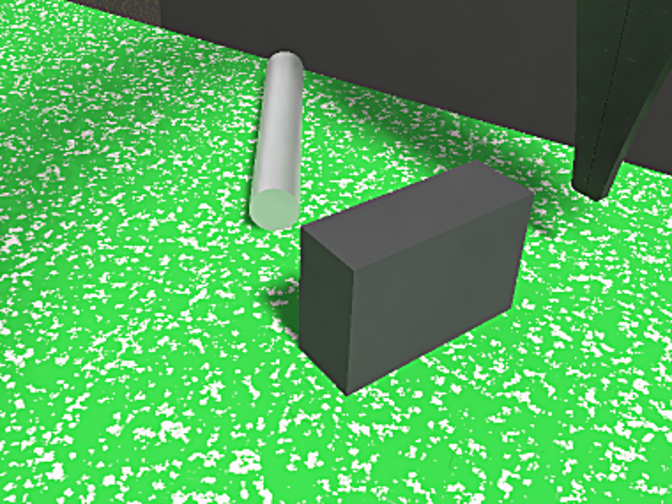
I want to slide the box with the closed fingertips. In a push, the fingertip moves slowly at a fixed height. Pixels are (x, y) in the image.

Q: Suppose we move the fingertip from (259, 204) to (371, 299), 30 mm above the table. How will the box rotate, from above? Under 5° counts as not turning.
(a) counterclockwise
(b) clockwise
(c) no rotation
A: a
